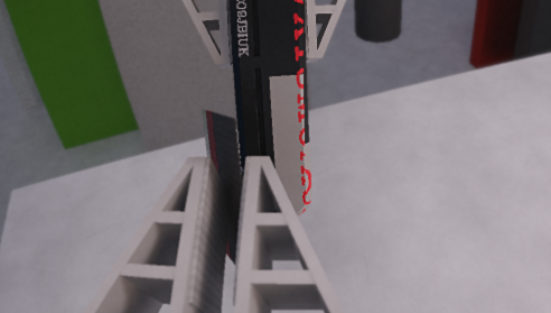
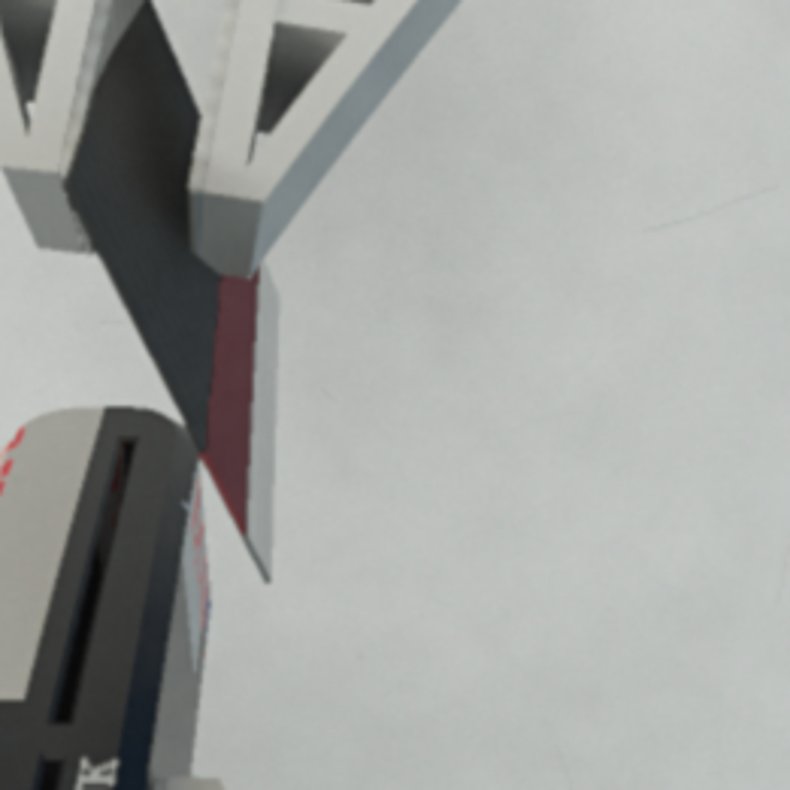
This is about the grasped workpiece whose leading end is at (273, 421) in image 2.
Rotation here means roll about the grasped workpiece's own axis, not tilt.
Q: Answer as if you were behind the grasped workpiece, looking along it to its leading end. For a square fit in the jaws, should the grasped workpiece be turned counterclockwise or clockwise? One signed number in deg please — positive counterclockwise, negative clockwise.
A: -3.6
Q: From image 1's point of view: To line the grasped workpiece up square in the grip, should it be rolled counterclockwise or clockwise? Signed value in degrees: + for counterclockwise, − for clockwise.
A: -3.6
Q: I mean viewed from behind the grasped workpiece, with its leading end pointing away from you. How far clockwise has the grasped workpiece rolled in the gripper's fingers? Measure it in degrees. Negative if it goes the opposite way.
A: -3.6
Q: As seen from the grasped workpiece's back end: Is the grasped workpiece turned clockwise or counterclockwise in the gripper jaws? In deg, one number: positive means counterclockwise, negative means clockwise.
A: 3.6
